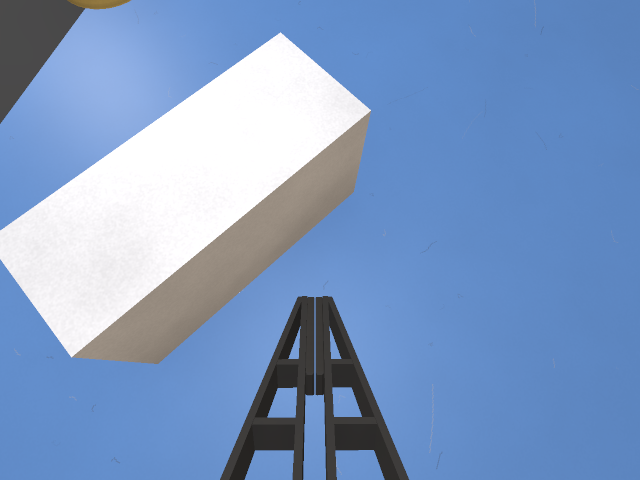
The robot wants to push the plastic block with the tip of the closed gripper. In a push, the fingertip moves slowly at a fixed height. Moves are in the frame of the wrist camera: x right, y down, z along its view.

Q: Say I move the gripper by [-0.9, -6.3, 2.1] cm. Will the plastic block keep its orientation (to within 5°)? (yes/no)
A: no

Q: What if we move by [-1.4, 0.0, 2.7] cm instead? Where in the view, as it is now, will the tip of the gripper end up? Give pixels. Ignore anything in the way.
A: [276, 292]

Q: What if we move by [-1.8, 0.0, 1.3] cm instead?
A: [258, 299]

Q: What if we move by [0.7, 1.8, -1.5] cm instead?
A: [342, 389]

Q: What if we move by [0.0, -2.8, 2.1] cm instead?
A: [315, 210]
